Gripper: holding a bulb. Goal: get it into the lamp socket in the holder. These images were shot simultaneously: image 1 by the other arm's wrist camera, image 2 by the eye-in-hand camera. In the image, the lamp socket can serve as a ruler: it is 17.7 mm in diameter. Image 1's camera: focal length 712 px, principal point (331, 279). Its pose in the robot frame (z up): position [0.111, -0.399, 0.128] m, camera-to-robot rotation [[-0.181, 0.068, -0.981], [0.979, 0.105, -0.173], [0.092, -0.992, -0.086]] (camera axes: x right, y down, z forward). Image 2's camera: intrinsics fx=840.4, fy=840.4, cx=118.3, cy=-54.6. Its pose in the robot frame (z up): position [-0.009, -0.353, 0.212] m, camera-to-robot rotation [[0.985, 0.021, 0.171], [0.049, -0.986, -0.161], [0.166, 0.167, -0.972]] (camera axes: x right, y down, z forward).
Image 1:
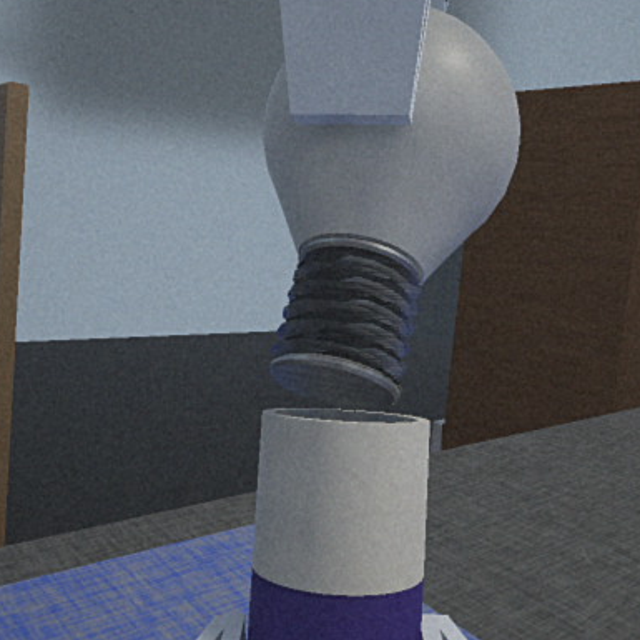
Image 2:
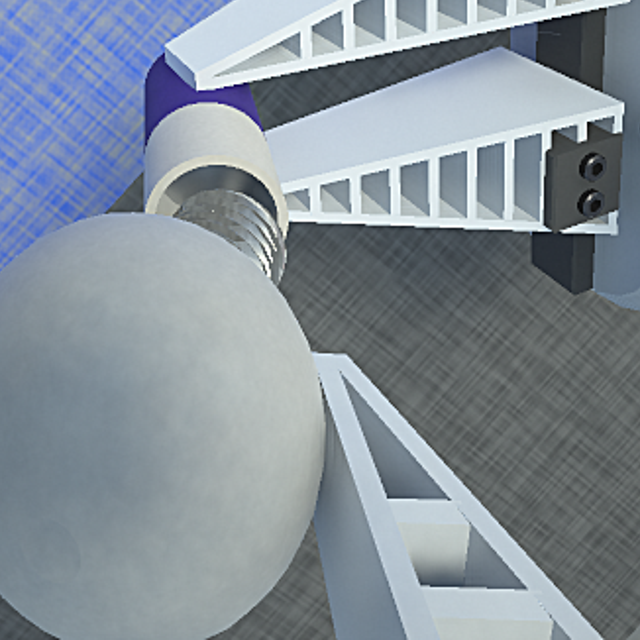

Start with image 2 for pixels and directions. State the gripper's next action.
Swing the bulb's tail end 18° right and 11° away from the camera, pivoting on its leading end. Move the bulb 1.0 mm left and 1.9 mm towards the camera. Then slide it straight in.
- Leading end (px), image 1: (332, 388)
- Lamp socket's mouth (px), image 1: (345, 415)
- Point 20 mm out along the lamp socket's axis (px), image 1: (354, 255)
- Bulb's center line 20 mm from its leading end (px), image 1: (364, 247)
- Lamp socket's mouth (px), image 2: (216, 220)
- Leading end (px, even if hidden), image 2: (227, 244)
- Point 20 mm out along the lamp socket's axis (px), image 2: (230, 311)
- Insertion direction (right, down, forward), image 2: [0.03, -0.23, 0.97]
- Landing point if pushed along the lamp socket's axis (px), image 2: (225, 231)
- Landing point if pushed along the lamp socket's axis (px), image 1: (331, 415)
